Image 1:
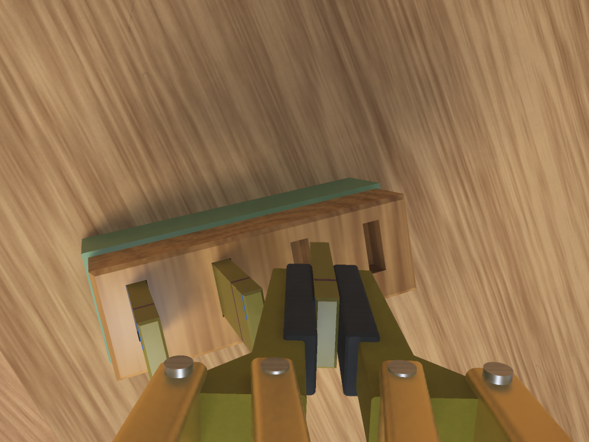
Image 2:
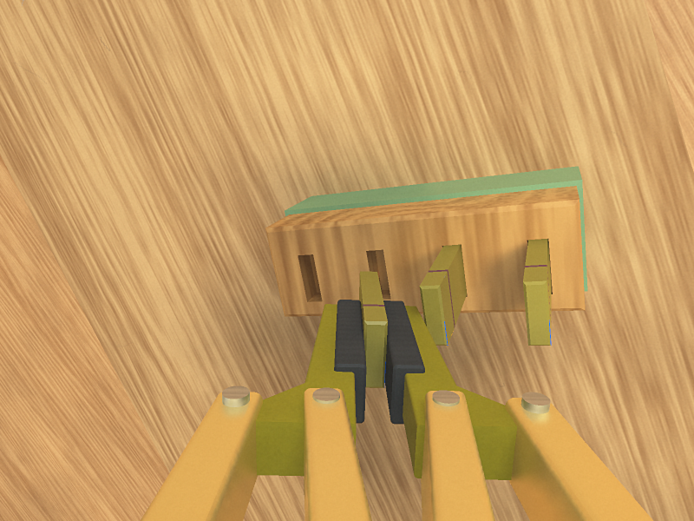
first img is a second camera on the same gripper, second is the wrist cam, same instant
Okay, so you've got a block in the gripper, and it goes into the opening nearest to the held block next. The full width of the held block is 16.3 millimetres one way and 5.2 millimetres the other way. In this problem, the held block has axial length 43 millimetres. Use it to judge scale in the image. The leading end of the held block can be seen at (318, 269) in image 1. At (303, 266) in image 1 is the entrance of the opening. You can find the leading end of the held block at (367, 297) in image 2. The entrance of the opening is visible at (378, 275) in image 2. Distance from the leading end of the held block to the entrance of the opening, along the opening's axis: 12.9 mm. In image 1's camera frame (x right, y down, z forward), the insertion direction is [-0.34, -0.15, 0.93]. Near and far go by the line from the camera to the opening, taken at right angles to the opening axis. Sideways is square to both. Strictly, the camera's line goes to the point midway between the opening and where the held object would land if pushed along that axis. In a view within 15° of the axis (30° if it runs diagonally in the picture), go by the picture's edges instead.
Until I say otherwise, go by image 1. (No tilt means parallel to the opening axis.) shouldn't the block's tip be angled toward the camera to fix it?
yes
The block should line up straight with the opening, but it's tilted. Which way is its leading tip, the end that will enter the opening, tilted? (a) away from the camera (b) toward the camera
a
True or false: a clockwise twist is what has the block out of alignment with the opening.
True
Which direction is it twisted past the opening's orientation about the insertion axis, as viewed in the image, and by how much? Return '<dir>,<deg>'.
clockwise,10.8
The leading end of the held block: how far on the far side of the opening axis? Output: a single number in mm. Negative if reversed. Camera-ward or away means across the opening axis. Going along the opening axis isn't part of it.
-2
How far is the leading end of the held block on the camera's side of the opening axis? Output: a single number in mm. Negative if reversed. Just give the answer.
2
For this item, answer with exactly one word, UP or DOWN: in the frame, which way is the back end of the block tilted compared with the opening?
DOWN
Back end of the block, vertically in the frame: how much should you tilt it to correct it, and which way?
15.3°, up
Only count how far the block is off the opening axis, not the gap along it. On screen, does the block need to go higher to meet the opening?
No
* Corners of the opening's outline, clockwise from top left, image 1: (290, 242), (307, 237), (316, 289), (299, 294)
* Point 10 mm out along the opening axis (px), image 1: (315, 274)
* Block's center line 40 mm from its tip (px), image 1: (325, 329)
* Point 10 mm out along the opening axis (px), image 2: (369, 286)
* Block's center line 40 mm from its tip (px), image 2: (374, 351)
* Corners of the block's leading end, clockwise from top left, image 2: (361, 272), (375, 273), (373, 320), (360, 320)
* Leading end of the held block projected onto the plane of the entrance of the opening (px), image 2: (379, 281)
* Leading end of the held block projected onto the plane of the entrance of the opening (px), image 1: (302, 259)
